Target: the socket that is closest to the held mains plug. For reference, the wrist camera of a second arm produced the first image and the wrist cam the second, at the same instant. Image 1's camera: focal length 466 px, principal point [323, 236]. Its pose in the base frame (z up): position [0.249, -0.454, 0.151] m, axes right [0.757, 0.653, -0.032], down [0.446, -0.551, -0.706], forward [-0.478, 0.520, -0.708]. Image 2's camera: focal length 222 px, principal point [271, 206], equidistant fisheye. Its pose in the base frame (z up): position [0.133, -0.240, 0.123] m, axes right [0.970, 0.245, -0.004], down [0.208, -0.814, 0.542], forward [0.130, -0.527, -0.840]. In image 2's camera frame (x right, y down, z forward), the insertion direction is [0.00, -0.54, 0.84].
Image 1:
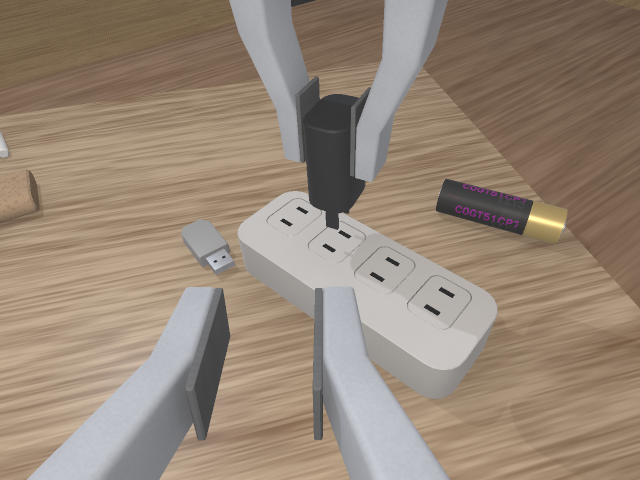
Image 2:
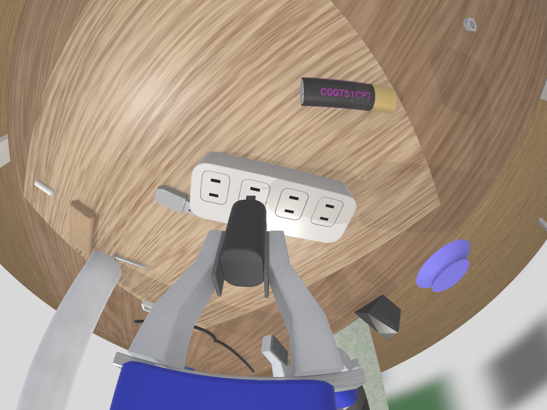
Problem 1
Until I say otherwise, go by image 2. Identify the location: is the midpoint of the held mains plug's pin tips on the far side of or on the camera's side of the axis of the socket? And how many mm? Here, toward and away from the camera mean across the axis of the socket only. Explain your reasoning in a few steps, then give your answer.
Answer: Image 2: tip at [251, 204], socket at [253, 196]
Image 1: tip at [337, 219], socket at [337, 241]
Let g be the gap along the axis, d the offset away from image 2's camera, and s the offset to the right in image 2
s ≈ -0.5 mm
In image 2 it looks 5.4 mm out along the axis: 0.51 g + 0.86 d = 5.4
In image 1 it looks 10.7 mm out along the axis: 0.7 g - 0.58 d - 0.42 s = 10.7
Solving: g = 13.5 mm, d = -1.7 mm
Answer: Camera's side, 1.7 mm
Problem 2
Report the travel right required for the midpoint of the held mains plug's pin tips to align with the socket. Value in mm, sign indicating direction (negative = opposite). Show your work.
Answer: Tip at [251, 204], socket at [253, 196]
Gap along the axis ≈ 13.6 mm
Pushed straight in, it lands at [253, 194]
Its miss has a component of 0.6 px left
Scale that way ≈ 1.32 px/mm
Offset = 0.6 / 1.32 = 0.5 mm
Answer: 0.5
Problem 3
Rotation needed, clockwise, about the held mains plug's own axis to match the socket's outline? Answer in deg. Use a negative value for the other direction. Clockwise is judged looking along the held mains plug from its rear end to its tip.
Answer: 15
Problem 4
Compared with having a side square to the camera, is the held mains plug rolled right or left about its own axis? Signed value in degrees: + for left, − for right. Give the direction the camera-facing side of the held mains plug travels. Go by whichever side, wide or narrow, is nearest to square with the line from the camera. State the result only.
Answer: 10
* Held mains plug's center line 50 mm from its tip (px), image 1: [336, 133]
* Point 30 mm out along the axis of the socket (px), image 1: [336, 196]
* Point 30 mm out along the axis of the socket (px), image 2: [250, 219]
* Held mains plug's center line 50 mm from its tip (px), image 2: [244, 255]
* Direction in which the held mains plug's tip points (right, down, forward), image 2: [0.01, -0.55, 0.84]
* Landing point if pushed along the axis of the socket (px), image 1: [338, 238]
